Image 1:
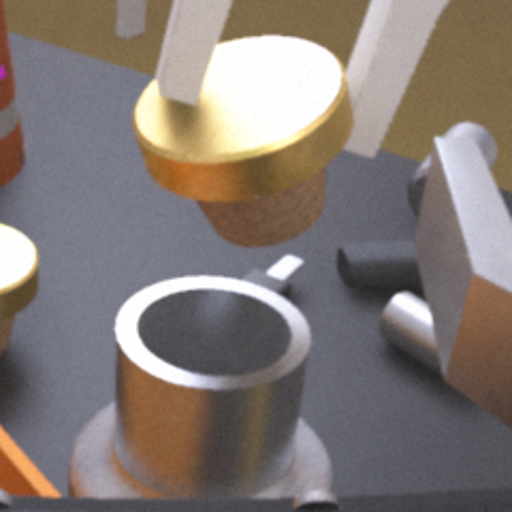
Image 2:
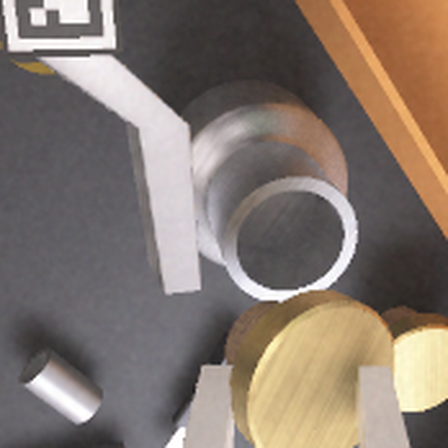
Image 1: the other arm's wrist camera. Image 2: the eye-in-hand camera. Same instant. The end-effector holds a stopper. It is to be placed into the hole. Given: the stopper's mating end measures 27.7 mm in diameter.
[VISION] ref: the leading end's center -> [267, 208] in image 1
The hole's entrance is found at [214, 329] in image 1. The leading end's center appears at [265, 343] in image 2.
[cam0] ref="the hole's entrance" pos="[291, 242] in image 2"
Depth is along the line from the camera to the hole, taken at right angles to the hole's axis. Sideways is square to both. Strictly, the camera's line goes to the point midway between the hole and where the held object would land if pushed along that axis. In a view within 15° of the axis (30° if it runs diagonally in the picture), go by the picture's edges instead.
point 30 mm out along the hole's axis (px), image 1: [226, 181]

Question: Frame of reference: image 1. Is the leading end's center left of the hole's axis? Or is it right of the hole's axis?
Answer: right

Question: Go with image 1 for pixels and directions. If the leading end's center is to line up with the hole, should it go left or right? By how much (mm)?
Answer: left, 8 mm
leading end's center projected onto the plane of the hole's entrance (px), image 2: [252, 311]

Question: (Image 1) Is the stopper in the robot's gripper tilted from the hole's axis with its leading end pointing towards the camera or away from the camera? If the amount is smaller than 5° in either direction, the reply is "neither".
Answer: away

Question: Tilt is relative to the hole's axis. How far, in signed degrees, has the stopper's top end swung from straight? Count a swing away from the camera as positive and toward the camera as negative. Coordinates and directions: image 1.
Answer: -12°

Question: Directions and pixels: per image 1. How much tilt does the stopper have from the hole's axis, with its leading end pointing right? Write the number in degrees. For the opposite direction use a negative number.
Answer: 17

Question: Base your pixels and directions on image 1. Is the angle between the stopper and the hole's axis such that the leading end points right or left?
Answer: right
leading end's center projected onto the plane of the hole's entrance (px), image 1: [260, 275]
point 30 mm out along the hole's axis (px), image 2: [326, 303]
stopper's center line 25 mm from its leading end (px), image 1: [239, 100]
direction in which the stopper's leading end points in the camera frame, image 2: [-0.54, -0.27, 0.80]
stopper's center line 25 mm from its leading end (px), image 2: [323, 385]
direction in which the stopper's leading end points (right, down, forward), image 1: [0.25, 0.80, 0.55]

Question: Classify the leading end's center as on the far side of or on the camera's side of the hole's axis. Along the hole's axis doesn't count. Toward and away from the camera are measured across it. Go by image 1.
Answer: far side

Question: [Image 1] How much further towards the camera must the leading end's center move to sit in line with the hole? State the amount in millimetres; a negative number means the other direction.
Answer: 20

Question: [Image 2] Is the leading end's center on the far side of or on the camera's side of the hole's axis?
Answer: far side
